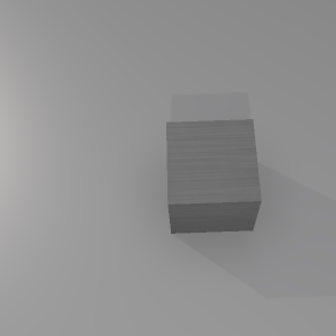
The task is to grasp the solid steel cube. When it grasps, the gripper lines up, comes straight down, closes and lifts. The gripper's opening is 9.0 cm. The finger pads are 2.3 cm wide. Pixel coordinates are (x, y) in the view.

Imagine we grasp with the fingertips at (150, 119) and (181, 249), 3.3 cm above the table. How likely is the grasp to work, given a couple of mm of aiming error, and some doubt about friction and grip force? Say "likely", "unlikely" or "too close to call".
too close to call
